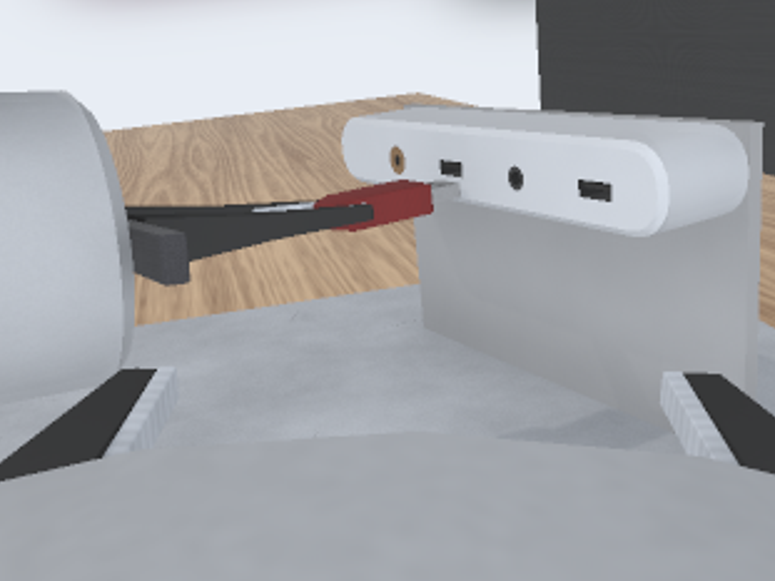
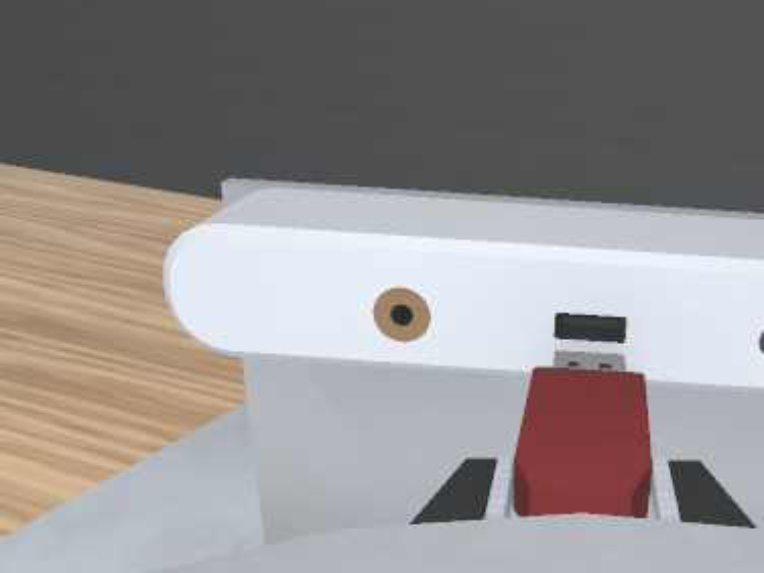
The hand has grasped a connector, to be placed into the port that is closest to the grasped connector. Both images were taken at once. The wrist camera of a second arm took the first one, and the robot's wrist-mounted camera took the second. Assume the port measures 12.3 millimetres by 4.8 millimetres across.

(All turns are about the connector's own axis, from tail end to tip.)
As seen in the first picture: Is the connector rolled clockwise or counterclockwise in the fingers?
Clockwise
